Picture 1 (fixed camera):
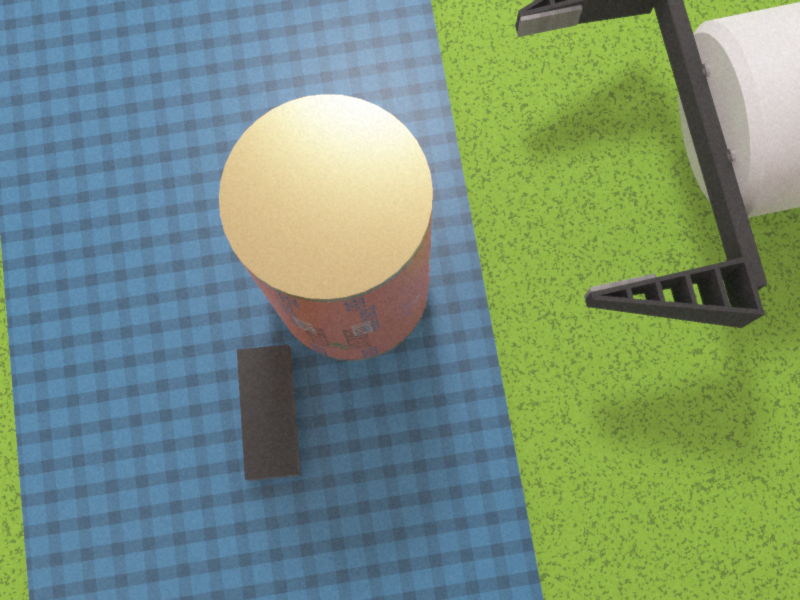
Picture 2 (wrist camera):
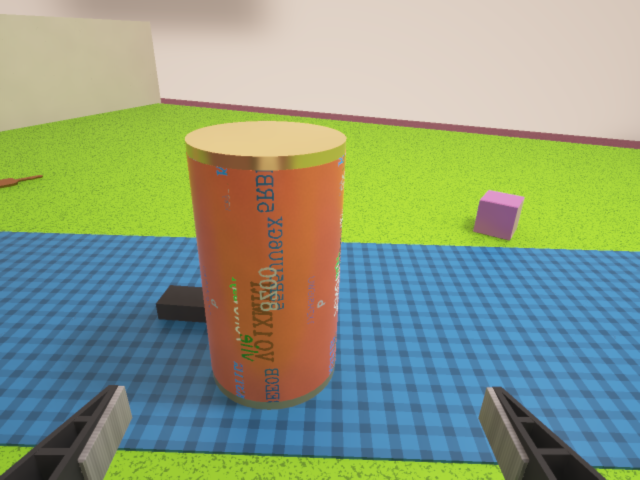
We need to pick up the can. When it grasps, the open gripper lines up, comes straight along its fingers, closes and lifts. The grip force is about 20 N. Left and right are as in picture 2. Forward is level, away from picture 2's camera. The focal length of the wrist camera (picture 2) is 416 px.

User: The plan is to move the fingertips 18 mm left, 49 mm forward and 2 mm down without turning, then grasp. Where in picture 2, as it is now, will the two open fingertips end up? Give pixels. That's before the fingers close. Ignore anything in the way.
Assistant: (134, 309) and (395, 312)

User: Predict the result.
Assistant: The fingers miss it, and close on air.

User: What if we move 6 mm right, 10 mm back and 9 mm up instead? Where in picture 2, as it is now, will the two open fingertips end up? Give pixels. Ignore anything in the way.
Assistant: (131, 409) and (524, 410)

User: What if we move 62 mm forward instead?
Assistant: (189, 287) and (433, 290)

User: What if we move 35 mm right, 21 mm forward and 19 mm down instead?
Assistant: (258, 394) and (545, 395)

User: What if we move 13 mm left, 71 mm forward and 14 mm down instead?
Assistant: (169, 301) and (395, 303)

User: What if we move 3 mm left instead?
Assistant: (119, 401) and (472, 402)

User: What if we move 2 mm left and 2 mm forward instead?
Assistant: (123, 396) and (471, 397)
